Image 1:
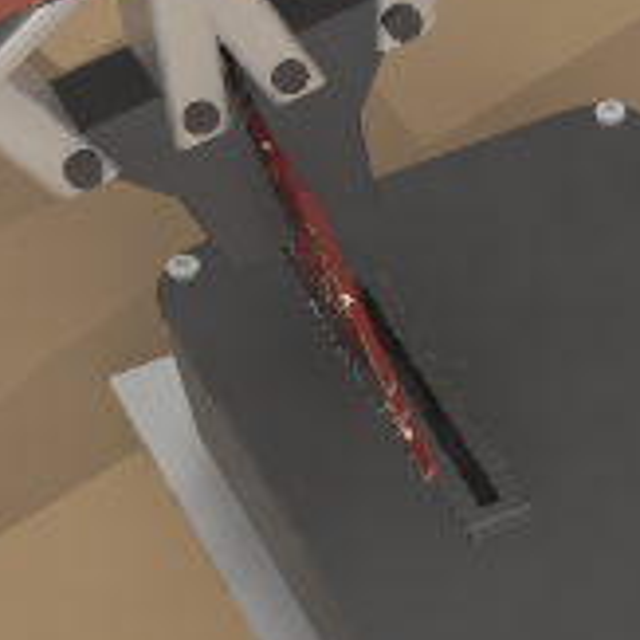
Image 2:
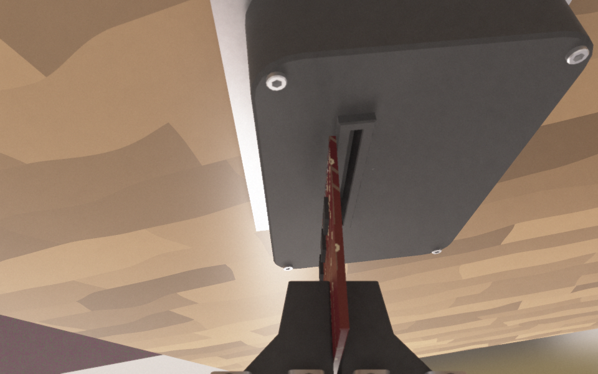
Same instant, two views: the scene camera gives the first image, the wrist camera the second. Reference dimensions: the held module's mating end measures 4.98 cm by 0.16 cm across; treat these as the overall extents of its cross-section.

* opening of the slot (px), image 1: [417, 387]
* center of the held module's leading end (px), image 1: [368, 384]
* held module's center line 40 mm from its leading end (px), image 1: [254, 133]
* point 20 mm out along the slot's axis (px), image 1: [386, 268]
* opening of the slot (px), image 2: [346, 186]
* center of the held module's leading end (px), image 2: [326, 198]
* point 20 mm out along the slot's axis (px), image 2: [359, 253]
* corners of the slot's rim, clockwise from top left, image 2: [350, 131], [362, 130], [343, 225], [334, 226]
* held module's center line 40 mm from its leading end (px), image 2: [333, 346]
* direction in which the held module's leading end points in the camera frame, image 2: [0.00, -0.80, 0.60]
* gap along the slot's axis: 3.1 mm
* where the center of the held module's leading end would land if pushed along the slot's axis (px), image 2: [325, 188]
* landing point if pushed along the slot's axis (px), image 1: [373, 403]
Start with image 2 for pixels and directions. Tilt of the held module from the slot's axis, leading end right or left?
right
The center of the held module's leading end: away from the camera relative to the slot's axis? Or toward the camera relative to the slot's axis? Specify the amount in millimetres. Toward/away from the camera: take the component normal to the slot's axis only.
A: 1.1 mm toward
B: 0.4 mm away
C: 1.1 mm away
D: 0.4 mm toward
A
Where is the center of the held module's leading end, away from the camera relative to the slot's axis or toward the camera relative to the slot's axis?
toward
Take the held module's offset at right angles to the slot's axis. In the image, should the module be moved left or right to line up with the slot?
Right
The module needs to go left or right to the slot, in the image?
Right
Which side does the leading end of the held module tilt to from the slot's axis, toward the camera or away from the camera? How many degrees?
away, 7.9°
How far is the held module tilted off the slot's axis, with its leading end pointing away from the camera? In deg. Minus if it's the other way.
7.9
